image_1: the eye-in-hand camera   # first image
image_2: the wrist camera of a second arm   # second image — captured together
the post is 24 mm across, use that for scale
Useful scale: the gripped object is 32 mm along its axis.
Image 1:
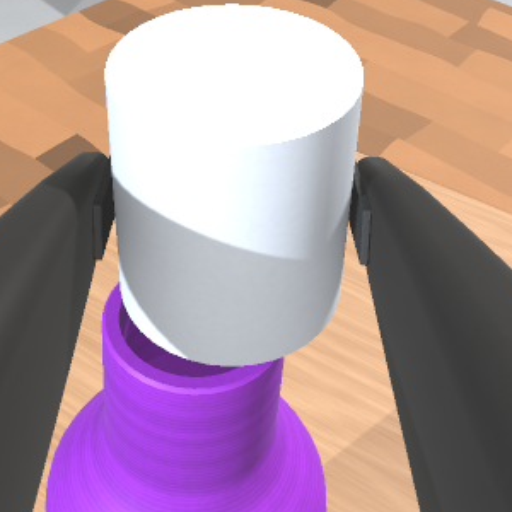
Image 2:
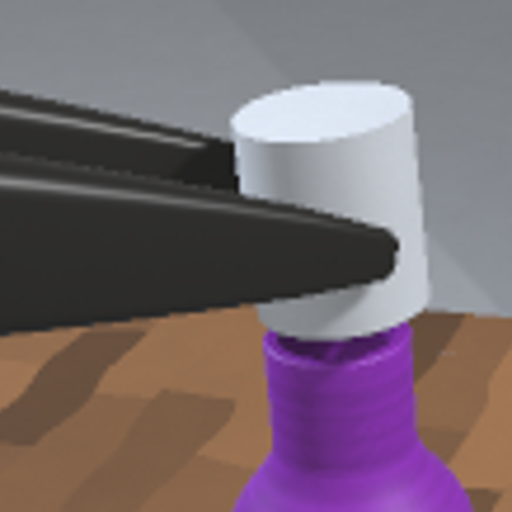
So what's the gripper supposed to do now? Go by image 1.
Swing the gripped object's top 2 degrees right, pivoting on its leading end. Move the gripped object 0.42 cm left. Then slide it straight on.
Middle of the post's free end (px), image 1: (195, 315)
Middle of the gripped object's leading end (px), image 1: (230, 277)
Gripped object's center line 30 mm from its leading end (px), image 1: (234, 78)
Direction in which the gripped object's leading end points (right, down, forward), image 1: [-0.01, 0.84, 0.54]
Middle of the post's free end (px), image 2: (336, 332)
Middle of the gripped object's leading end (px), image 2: (343, 304)
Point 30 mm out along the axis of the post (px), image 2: (323, 155)
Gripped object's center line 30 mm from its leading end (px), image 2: (322, 120)
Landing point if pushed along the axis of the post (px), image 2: (346, 342)
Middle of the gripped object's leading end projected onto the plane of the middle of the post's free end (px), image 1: (227, 315)
